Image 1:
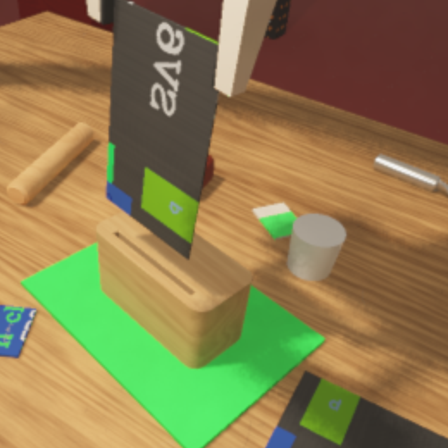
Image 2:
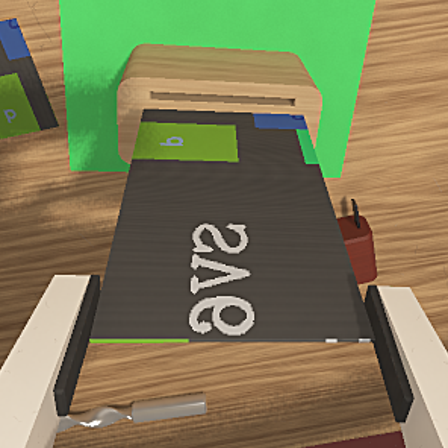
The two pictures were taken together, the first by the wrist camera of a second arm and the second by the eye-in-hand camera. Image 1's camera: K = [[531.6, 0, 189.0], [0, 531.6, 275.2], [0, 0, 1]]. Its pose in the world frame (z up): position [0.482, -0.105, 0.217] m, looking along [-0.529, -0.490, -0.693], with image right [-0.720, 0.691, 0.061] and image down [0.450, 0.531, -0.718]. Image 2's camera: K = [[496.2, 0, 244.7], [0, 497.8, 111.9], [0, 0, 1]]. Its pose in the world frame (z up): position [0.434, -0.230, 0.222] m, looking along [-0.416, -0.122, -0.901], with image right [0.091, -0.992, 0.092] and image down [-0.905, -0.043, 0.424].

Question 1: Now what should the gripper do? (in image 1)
Tilt the held plastic card's tail end 4.7° left and 2.3° closer to the camera, pivoting on its tip. Shift the held plastic card 3.5 mm right and 5.0 mm farther from the camera. Then slide it straight in.
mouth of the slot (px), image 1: (152, 260)
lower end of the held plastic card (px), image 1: (145, 227)
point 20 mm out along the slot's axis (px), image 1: (153, 228)
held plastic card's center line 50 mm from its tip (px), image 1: (156, 120)
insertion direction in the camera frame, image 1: [-0.06, 0.72, 0.69]
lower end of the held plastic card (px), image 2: (224, 112)
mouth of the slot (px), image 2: (223, 99)
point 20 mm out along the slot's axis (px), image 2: (226, 122)
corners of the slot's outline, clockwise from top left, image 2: (150, 92), (295, 99), (294, 106), (150, 100)
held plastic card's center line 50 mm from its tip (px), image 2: (229, 212)
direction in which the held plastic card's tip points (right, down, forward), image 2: [-0.06, -0.50, 0.86]
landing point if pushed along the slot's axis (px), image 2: (221, 85)
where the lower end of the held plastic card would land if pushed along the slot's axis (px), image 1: (145, 267)
